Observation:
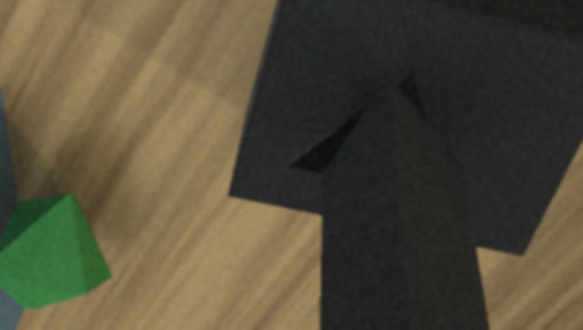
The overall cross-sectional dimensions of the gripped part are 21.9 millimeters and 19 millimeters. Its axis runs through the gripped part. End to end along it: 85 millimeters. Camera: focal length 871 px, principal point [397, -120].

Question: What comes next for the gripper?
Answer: Swing the gripped part's rear end 3.3° to the left, pivoting on its leading end. Turn it 17.9° clockwise, as seen from its rear end. Move the gripped part 1.7 mm to the left and 6.2 mm away from the viewer. Then guide it straight in.
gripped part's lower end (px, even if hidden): [391, 134]
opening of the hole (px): [380, 153]
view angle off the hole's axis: 44.7°
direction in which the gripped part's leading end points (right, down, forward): [-0.06, -0.47, 0.88]
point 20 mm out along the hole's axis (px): [378, 260]
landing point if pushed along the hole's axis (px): [391, 124]
